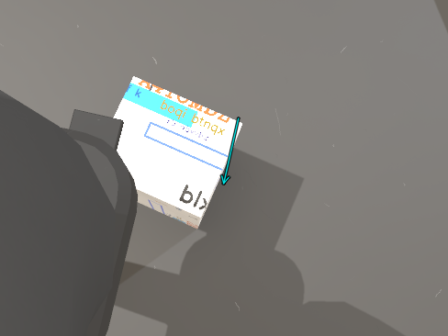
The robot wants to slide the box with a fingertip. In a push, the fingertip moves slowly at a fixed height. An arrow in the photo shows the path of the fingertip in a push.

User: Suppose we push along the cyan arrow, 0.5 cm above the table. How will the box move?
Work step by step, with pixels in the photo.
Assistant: The push goes from (238, 118) to (223, 183).
In the photo, it goes mostly down.
The center of mass is at (168, 160). Projected to the push's height, it's at (170, 170).
The push's line passes right of the center of mass.
Pushing down, right of the center of mass, turns it clockwise.
Answer: It slides, and turns clockwise by about 40° (seen from above).
